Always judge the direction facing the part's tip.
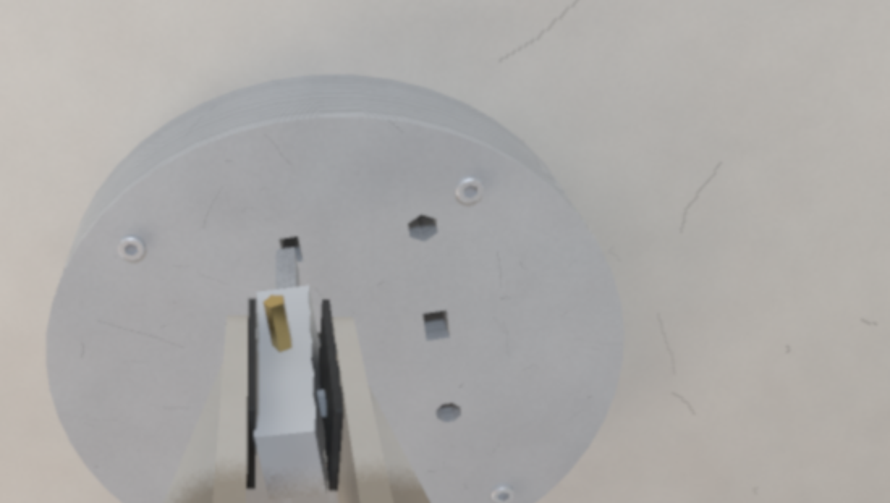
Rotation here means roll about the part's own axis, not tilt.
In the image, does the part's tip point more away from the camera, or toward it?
Away
